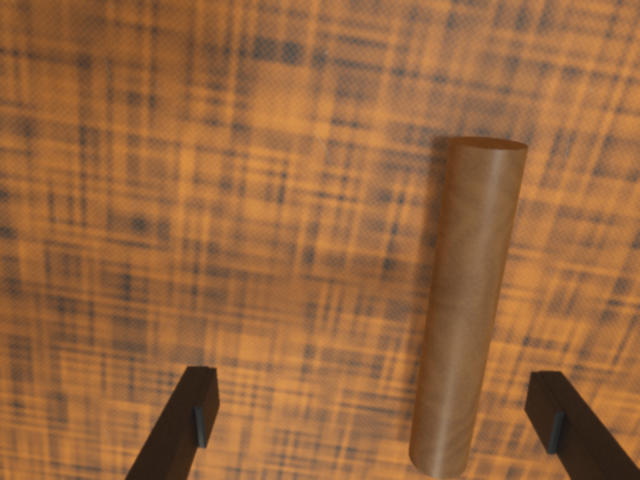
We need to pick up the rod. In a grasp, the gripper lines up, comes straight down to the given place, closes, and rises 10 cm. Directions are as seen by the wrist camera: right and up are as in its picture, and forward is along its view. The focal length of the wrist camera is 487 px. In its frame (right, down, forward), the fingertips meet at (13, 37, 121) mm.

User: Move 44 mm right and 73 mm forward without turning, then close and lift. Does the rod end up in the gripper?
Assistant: No.
